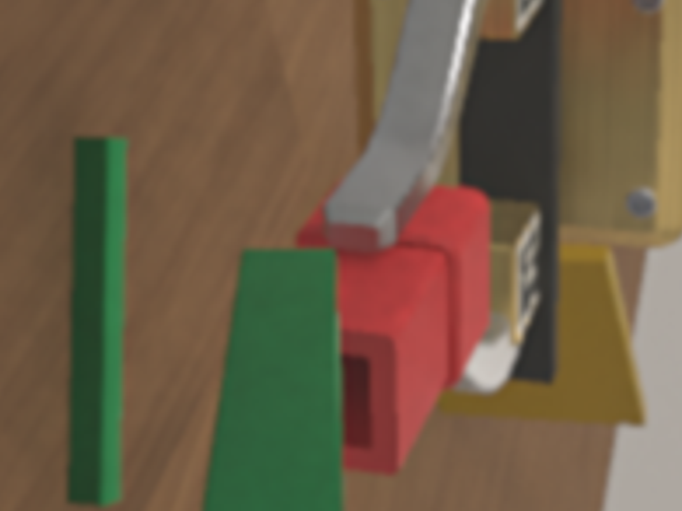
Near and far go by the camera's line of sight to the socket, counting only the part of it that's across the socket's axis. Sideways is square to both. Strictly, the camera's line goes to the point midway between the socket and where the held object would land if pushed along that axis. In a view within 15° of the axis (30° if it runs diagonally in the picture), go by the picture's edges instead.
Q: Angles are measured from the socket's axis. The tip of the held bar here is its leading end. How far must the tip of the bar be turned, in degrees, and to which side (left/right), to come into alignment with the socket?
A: 11 degrees, right
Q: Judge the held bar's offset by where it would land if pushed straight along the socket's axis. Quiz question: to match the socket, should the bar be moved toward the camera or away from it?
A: Away from it
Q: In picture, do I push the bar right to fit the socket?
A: Yes
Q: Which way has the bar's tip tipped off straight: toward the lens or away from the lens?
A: Away from the lens, by 18°.
